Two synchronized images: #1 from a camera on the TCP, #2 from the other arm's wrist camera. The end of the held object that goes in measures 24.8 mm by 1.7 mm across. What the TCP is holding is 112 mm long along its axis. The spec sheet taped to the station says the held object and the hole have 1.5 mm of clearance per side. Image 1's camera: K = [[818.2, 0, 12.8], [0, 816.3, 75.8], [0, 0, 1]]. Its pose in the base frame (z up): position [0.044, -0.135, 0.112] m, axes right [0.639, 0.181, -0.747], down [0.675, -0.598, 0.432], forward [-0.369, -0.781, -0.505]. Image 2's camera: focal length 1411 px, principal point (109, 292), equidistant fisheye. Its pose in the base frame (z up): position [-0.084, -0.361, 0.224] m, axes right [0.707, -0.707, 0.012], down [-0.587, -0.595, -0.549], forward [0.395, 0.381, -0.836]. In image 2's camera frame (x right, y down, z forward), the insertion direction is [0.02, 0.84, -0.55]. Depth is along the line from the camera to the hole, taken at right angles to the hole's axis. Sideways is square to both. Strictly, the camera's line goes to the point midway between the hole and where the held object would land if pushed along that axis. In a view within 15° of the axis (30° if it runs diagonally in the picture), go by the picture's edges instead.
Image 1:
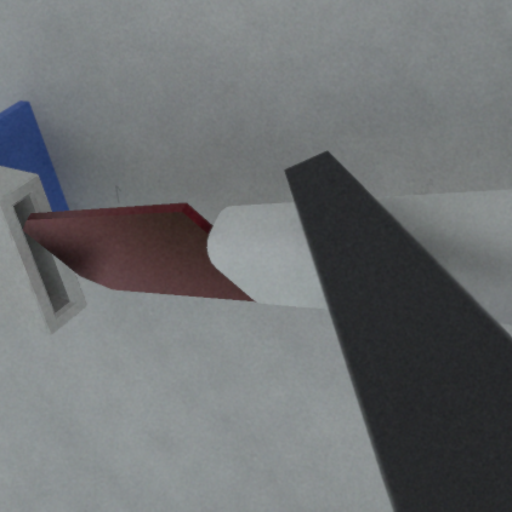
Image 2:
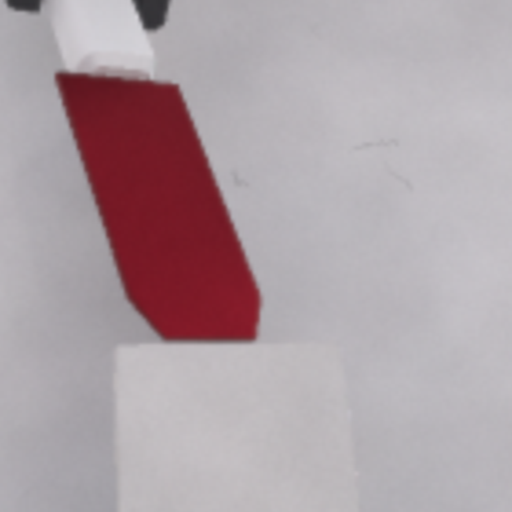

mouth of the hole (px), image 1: (44, 255)
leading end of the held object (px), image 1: (52, 251)
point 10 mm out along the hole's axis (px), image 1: (73, 266)
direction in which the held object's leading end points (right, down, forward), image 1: [-0.47, 0.18, 0.87]
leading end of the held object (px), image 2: (211, 339)
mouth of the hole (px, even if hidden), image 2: (225, 361)
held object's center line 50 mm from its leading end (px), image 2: (126, 105)
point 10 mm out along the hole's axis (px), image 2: (221, 308)
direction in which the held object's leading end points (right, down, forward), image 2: [0.26, 0.81, -0.52]
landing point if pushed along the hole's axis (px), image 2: (212, 361)
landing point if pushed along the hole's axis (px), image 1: (41, 248)

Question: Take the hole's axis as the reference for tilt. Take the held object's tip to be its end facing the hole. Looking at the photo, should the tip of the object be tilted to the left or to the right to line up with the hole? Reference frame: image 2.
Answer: To the left.

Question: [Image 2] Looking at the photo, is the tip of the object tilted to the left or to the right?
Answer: To the right.

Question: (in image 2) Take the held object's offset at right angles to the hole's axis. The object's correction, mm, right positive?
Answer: 2.1 mm

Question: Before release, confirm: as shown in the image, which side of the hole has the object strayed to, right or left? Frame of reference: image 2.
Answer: Left

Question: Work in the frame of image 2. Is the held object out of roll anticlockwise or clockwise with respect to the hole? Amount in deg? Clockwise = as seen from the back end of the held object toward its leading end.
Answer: anticlockwise, 24 degrees

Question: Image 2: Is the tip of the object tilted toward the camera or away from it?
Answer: away

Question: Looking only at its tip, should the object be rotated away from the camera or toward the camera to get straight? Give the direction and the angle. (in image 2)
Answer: Toward the camera, 2°

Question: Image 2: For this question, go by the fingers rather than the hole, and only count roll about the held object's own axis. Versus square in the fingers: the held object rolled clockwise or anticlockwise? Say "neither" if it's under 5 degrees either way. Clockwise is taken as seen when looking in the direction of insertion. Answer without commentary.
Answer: anticlockwise

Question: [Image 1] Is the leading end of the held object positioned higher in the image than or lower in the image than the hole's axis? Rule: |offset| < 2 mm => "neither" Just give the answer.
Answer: neither

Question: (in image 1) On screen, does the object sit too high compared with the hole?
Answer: Yes
